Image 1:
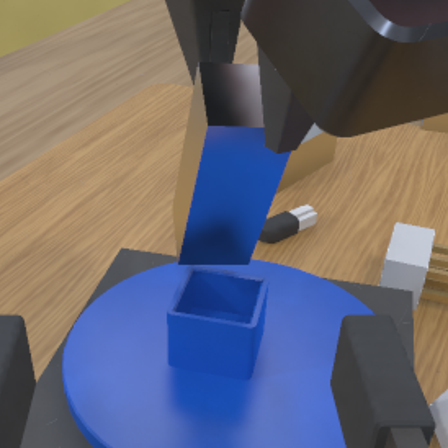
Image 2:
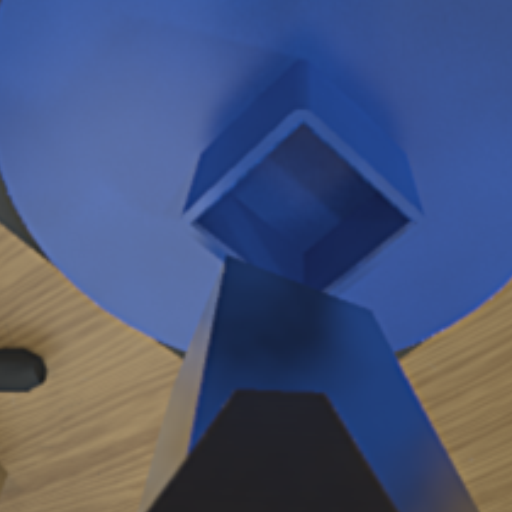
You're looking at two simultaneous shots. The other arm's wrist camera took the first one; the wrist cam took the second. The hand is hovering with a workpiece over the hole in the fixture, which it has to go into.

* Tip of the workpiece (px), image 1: x=209, y=235
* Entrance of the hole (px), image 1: x=219, y=294
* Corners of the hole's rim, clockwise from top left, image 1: x=193, y=269, x=261, y=279, x=249, y=322, x=174, y=310
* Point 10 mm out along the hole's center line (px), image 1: x=220, y=272
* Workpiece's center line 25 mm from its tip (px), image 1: x=221, y=191
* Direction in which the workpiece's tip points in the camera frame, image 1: [-0.13, 0.52, 0.84]
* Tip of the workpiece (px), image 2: x=270, y=351
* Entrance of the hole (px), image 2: x=302, y=224
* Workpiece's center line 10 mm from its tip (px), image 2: x=271, y=373
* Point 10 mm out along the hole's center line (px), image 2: x=302, y=257
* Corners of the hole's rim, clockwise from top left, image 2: x=194, y=223, x=302, y=124, x=411, y=223, x=303, y=308
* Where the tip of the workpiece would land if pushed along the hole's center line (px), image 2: x=273, y=298
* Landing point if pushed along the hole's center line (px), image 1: x=208, y=267
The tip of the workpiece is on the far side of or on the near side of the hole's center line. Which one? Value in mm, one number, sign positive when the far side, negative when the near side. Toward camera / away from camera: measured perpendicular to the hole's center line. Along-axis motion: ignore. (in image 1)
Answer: +17.1
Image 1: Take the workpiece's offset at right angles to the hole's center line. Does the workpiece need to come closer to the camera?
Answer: Yes.
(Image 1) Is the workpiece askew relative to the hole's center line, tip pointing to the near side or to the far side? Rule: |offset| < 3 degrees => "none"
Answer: Far side
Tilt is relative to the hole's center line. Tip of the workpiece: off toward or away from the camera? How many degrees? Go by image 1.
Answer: Away, 21°
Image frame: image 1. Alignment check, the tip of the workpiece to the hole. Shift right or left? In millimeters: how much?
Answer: 4.6 mm right
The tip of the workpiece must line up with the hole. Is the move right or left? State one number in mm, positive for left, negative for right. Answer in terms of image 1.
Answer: -4.6
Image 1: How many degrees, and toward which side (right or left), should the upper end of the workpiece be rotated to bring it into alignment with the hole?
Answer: 9° to the left
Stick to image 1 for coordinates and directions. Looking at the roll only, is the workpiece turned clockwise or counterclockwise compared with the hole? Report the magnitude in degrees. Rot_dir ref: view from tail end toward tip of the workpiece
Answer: 21 degrees counterclockwise
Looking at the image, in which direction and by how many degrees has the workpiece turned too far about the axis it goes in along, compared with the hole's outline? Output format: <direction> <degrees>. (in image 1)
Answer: counterclockwise 21
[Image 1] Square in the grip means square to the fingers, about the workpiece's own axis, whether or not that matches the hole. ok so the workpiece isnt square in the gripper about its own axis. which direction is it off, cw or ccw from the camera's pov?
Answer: cw
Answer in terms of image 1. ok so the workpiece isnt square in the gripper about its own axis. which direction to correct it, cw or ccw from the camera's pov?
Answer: ccw
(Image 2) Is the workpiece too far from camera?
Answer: Yes
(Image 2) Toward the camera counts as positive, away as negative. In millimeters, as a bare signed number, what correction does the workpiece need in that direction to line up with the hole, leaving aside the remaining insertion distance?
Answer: 17.1
